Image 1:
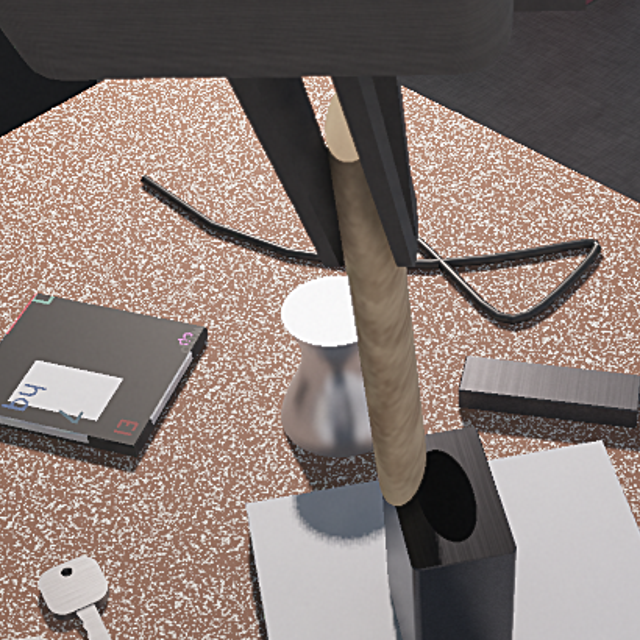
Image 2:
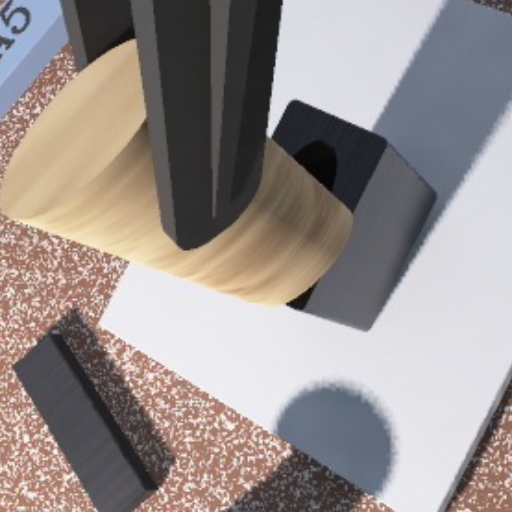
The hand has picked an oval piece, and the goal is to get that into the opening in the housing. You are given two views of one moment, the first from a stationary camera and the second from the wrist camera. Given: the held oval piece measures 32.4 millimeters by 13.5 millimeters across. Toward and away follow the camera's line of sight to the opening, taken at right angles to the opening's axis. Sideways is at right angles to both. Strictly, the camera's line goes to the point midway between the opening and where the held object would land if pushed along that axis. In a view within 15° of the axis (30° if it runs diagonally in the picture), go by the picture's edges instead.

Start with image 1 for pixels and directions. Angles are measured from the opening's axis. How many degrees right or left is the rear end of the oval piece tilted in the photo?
3° left.
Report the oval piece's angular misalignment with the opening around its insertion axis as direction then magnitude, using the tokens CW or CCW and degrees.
CW 17
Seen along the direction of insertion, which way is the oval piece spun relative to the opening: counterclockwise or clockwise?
It's spun clockwise.
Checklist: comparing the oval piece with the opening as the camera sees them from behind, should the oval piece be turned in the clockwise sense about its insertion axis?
No
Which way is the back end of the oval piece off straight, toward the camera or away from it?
Toward the camera, by 2°.
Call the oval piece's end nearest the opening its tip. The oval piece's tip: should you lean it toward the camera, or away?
toward
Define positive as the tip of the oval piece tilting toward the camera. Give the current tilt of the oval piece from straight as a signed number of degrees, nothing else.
-2
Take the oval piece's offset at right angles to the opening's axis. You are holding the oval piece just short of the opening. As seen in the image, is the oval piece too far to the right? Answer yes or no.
No
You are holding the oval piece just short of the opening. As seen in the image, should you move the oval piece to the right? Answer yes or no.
Yes
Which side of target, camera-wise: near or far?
Far.
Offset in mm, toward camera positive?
-9.3 mm
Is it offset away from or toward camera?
Away
